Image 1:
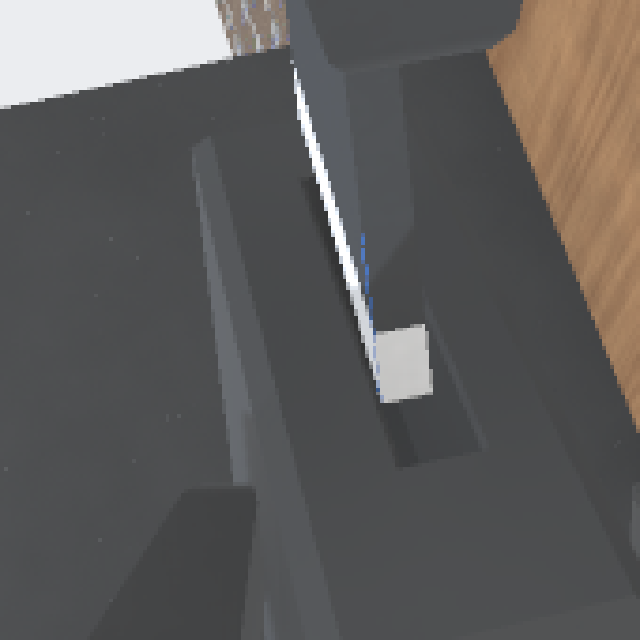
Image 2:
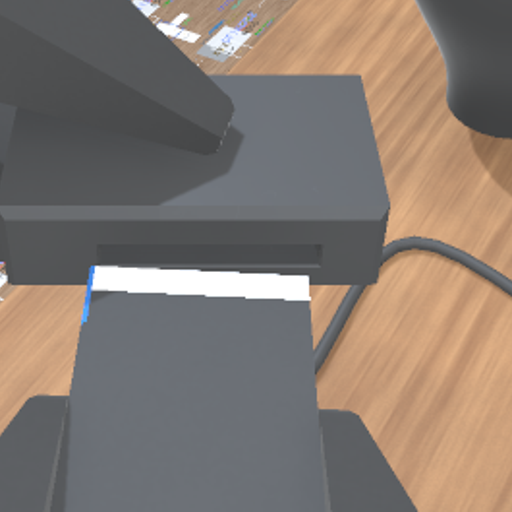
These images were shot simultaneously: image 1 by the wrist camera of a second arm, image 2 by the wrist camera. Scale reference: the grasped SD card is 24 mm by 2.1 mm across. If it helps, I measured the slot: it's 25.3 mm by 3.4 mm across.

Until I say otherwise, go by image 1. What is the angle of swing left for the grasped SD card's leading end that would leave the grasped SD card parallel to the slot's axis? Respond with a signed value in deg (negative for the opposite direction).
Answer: 0.7

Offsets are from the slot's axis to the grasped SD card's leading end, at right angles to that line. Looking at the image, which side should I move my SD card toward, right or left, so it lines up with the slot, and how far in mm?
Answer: Right, 0.8 mm

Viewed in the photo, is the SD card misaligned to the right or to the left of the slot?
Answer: Left

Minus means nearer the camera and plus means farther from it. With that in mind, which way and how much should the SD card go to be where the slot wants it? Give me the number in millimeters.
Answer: +1.4 mm

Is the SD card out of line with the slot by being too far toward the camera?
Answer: Yes

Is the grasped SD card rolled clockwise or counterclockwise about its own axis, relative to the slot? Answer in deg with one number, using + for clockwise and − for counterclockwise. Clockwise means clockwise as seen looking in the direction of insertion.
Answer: 1.5

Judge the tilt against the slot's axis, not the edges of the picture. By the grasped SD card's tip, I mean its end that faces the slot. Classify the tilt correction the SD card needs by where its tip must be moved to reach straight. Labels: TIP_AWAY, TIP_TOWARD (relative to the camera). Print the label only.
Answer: TIP_TOWARD

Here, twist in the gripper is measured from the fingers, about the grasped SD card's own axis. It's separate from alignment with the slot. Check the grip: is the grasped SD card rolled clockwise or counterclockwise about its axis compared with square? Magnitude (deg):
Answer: 0.0°
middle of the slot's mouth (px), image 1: [380, 293]
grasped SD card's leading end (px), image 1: [357, 240]
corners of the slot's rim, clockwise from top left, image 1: [302, 174], [364, 162], [482, 446], [402, 463]
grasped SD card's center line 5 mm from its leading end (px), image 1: [347, 147]
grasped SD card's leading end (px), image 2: [198, 276]
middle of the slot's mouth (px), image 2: [209, 256]
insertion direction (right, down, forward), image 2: [0.00, -0.59, 0.81]
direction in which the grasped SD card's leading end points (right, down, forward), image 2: [0.04, -0.57, 0.82]
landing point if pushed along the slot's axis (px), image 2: [198, 250]
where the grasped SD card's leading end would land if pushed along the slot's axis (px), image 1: [365, 311]
